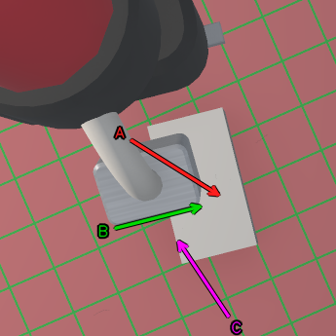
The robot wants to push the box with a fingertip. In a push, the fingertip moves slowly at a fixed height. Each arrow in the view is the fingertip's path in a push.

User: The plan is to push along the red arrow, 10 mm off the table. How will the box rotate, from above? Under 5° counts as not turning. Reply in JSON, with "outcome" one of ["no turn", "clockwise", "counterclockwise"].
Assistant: {"outcome": "clockwise"}
